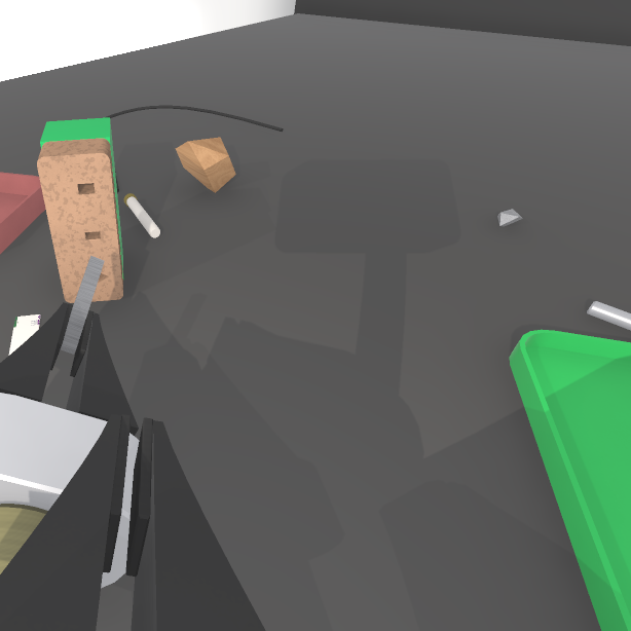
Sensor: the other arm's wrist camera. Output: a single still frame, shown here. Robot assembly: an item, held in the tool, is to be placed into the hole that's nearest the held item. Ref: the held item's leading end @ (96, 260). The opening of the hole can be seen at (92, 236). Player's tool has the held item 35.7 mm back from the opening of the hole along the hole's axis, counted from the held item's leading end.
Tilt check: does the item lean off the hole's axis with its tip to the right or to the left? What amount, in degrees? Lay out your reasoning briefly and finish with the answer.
Tip at (96, 260)
50 mm back along its center line: (71, 335)
If it were straight, that would be at (93, 319)
The difference has a component of 21.5 px to the left
At about 2.08 px/mm, that's 21.5 / 2.08 = 10.3 mm
Its rear end leans asin(10.3 / 50) = 12° that way, so its tip points to the right
Answer: 12° right
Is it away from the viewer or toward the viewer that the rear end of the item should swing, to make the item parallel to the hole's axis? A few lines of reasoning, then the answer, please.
Tip at (96, 260)
50 mm back along its center line: (71, 335)
If it were straight, that would be at (93, 319)
The difference has a component of 21.1 px away from the viewer
At about 1.52 px/mm, that's 21.1 / 1.52 = 13.9 mm
Its rear end leans asin(13.9 / 50) = 16° that way, so its tip points toward the viewer
Answer: toward
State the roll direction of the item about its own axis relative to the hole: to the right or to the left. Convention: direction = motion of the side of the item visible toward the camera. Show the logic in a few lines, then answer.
Across its tip, its midline runs from (90, 257) to (103, 262)
Matched to the hole, that would run from (90, 259) to (103, 260)
So it's rolled about 25° to the right
Answer: right
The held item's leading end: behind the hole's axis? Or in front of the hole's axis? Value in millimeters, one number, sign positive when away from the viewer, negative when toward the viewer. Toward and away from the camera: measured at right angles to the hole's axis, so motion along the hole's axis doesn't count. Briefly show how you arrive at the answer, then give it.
Tip at (96, 260), hole at (92, 236)
Gap along the axis ≈ 35.7 mm
Pushed straight in, it lands at (98, 227)
Its miss has a component of 8.9 px toward the viewer
Scale that way ≈ 1.39 px/mm
Offset = 8.9 / 1.39 = 6.4 mm
Answer: -6.4
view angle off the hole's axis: 31°
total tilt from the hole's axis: 20°
